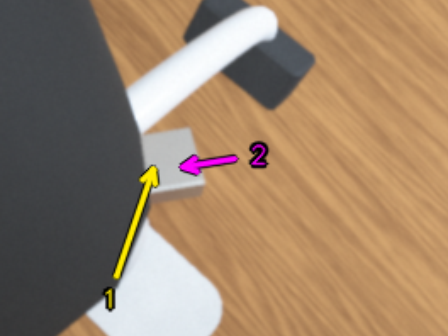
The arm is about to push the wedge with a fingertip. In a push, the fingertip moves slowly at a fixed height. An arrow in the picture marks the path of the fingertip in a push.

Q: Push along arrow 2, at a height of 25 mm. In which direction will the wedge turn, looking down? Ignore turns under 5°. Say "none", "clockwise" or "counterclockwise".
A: none
